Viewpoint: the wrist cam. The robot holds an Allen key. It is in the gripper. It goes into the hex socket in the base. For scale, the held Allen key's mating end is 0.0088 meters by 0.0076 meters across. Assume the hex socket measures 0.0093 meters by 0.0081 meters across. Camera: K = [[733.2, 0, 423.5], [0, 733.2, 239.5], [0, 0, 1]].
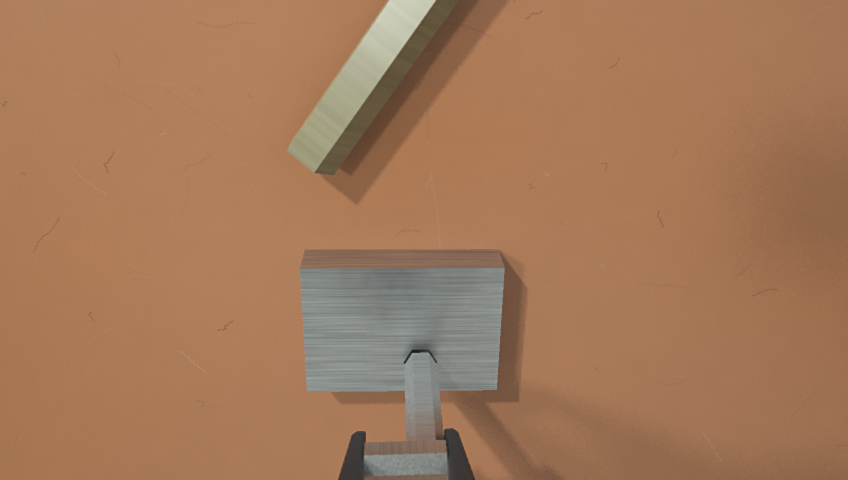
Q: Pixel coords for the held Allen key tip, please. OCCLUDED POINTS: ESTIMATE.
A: (420, 363)

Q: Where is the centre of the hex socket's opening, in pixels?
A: (420, 362)

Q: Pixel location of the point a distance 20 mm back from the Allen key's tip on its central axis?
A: (423, 408)

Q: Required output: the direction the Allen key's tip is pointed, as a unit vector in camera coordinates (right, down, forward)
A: [-0.04, -0.40, 0.92]

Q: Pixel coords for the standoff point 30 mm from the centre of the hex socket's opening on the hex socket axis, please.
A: (424, 431)

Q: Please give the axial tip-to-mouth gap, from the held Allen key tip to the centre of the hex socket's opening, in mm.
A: 1.9

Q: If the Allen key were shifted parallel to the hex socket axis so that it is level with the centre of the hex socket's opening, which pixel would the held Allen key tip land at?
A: (420, 359)

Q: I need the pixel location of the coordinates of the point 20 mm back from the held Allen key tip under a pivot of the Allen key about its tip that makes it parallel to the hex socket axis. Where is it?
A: (423, 408)

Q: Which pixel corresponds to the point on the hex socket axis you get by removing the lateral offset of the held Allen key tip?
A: (420, 366)

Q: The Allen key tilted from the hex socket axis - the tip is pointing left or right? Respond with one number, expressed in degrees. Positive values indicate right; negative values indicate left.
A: 0

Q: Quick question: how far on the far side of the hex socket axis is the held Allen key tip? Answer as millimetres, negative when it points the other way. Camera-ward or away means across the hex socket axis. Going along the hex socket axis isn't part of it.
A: -0.8
